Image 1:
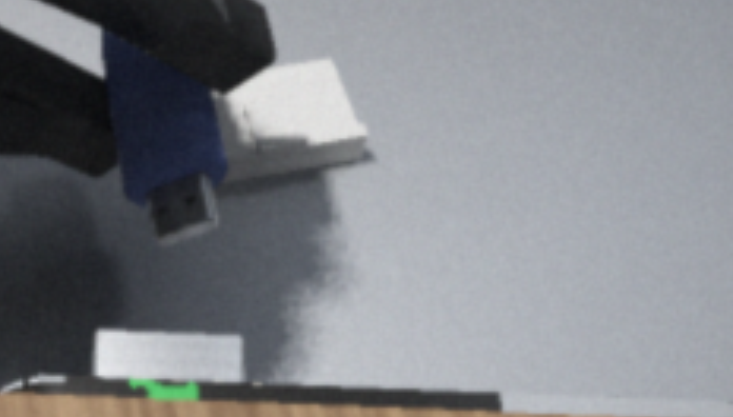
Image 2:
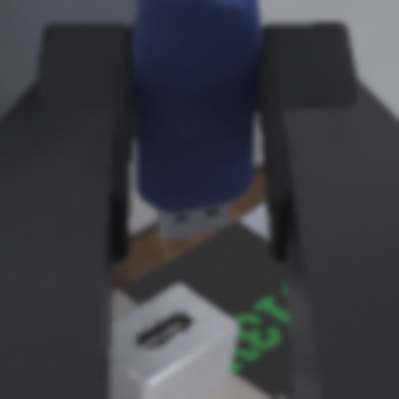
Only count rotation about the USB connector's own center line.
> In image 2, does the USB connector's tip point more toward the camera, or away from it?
Away

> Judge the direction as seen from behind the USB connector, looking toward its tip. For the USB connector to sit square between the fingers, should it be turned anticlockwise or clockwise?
Clockwise
